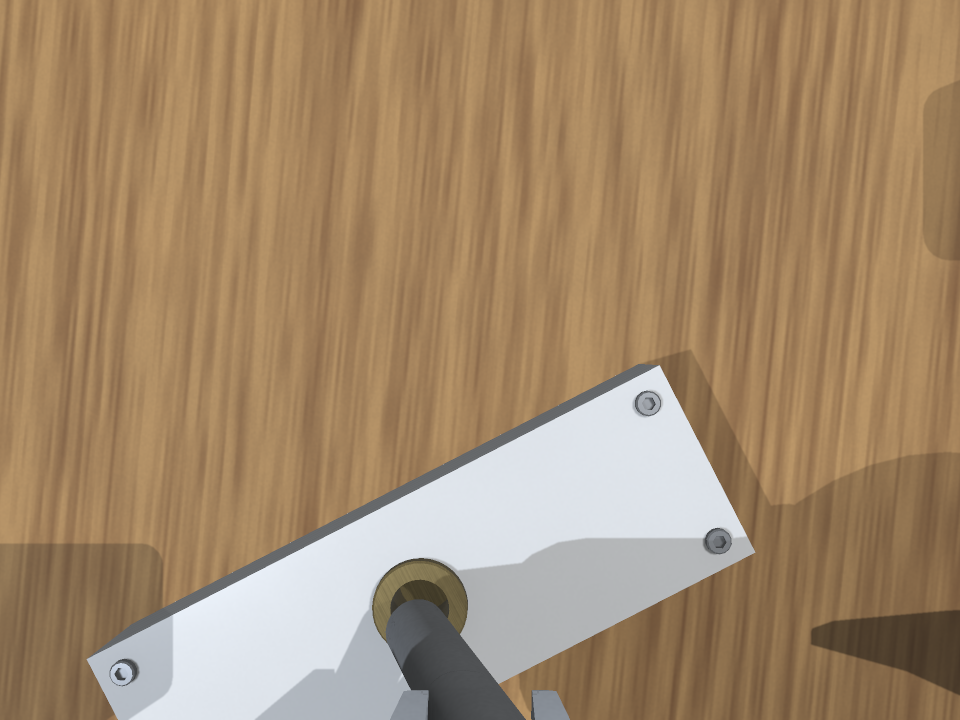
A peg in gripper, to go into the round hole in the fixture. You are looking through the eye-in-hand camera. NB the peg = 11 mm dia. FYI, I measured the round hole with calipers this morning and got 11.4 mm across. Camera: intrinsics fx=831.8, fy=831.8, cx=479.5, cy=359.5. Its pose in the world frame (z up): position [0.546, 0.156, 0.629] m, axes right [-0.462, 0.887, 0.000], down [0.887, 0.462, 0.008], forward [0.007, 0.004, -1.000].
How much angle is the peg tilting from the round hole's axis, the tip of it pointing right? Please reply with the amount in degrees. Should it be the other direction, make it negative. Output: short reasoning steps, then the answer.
Tip at (414, 627)
30 mm back along its center line: (456, 693)
If it were straight, that would be at (398, 696)
The difference has a component of 56.3 px right
At about 6.95 px/mm, that's 56.3 / 6.95 = 8.1 mm
Its back end leans asin(8.1 / 30) = 16° that way, so its tip points left
Answer: -16
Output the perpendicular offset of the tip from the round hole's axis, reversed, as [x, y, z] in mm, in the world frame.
[0.0, 0.1, 0.0]
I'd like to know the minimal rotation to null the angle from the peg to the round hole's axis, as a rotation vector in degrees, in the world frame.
[14, 7, 0]
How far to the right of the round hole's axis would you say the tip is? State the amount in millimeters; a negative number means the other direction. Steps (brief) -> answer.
Tip at (414, 627), round hole at (419, 609)
Gap along the axis ≈ 10.9 mm
Pushed straight in, it lands at (419, 609)
Its miss has a component of 0.5 px left
Scale that way ≈ 5.2 px/mm
Offset = 0.5 / 5.2 = 0.1 mm
Answer: -0.1
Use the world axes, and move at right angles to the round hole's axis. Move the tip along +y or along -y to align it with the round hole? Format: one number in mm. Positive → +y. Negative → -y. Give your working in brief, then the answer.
Move right ≈ 0.1 mm, along [-0.25, 0.97, 0.00]
Move to the far side ≈ 0.0 mm, along [0.97, 0.25, 0.00]
y: 0.1 × 0.97 + 0.0 × 0.25 = 0.1 mm
Answer: 0.1
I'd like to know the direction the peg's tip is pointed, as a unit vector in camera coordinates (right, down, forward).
[-0.28, -0.01, 0.96]
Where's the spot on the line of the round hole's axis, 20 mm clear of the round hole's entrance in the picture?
(411, 645)
